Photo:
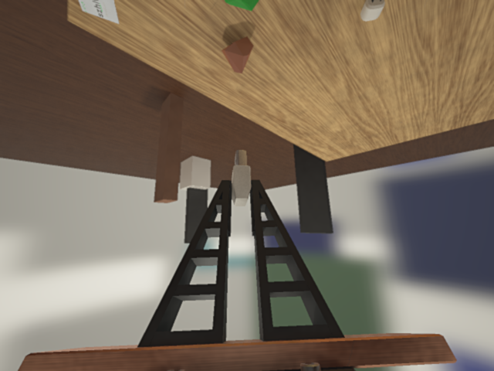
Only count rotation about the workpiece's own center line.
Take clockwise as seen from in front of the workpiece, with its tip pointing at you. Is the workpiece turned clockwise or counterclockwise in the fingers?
counterclockwise
